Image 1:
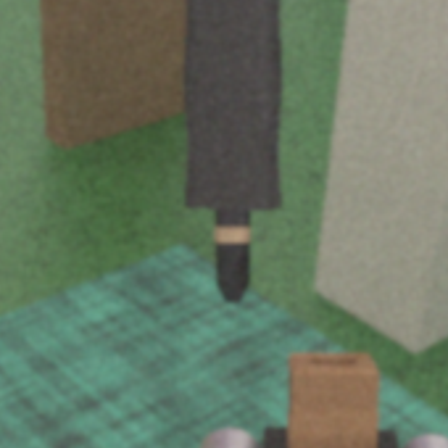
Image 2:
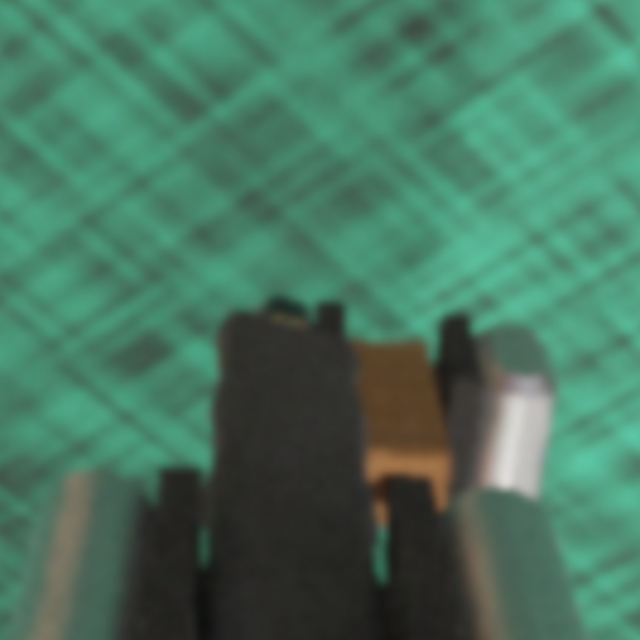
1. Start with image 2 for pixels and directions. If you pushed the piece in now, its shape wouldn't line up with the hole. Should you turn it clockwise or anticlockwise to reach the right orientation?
Turn it anticlockwise.

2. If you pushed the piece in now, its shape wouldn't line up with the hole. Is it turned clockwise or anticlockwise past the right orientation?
It's turned clockwise past it.

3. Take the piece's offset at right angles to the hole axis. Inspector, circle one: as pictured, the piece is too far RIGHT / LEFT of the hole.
Left

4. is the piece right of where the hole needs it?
no

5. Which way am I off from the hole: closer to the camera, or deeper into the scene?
Closer to the camera.

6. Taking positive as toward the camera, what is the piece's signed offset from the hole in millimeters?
+16.5 mm
